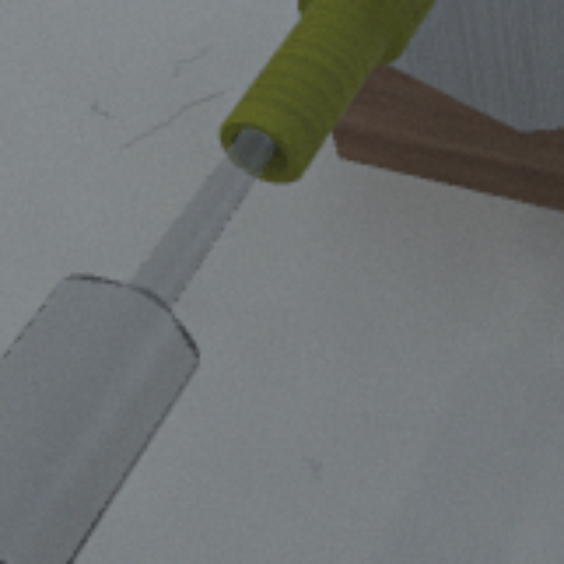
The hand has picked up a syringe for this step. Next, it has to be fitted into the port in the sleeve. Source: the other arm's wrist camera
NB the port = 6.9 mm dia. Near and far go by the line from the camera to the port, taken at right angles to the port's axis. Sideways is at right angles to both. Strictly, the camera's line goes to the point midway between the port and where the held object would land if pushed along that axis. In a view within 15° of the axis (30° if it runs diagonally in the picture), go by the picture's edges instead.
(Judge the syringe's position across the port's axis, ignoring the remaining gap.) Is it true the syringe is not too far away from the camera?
Yes

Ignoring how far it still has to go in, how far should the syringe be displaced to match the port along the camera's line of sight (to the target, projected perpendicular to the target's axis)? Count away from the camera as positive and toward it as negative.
+5.9 mm

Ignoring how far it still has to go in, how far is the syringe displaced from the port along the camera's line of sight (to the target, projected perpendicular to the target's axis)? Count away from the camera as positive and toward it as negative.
-5.9 mm
